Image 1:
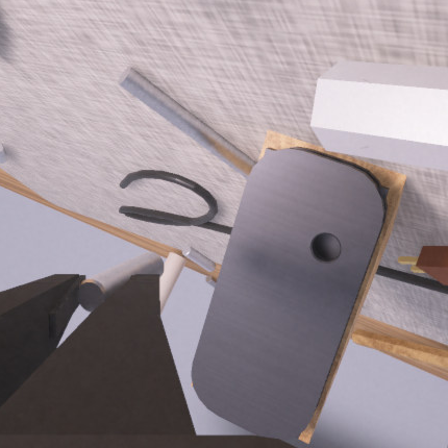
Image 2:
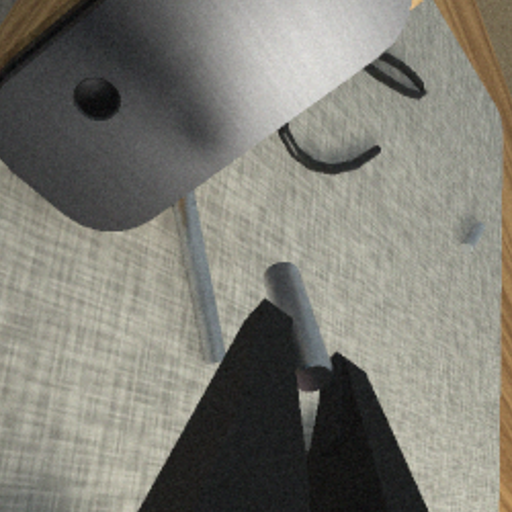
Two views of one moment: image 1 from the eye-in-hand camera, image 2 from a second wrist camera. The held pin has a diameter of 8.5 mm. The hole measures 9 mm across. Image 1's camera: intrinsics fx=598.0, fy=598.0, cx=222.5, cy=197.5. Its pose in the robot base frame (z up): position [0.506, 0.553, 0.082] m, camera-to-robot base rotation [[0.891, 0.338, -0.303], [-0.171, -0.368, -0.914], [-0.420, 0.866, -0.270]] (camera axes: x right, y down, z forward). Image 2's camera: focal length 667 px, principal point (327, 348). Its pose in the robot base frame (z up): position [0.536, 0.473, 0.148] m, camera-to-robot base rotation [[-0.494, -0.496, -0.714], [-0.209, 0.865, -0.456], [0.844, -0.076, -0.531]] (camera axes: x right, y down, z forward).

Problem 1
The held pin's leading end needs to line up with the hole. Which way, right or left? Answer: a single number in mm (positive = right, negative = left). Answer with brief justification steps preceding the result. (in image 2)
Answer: Tip at (281, 275), hole at (97, 99)
Gap along the axis ≈ 36.1 mm
Pushed straight in, it lands at (251, 188)
Its miss has a component of 130.9 px right
Scale that way ≈ 4.2 px/mm
Offset = 130.9 / 4.2 = 31.2 mm
So: -31.2
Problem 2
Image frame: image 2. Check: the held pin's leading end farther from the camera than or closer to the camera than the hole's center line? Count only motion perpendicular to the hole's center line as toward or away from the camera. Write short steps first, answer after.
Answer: Image 2: tip at (281, 275), hole at (97, 99)
Image 1: tip at (151, 265), hole at (325, 248)
Let g be the gap along the axis, d the offset away from image 2's camera, and s the offset to the right in image 2
s ≈ 31.1 mm
In image 2 it looks 35.1 mm out along the axis: 0.42 g + 0.88 d - 0.2 s = 35.1
In image 1 it looks -31.8 mm across the axis (right is positive): -1.0 d - 0.08 s = -31.8
Solving: g = 37.0 mm, d = 29.3 mm
So: farther
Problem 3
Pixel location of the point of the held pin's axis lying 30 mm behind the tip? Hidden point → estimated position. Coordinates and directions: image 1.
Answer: (95, 294)
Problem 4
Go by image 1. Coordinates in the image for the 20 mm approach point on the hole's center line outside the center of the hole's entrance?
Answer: (311, 262)
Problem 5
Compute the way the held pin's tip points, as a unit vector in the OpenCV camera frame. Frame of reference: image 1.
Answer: [0.35, -0.13, 0.93]
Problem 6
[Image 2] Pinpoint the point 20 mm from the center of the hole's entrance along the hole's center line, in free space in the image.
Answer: (100, 144)
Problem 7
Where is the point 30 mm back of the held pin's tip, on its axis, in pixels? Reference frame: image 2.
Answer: (311, 371)
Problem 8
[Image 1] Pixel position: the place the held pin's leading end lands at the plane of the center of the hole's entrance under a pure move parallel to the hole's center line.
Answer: (201, 240)
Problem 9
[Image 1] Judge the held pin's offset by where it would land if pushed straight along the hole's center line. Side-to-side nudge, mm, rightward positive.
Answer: 42.9 mm
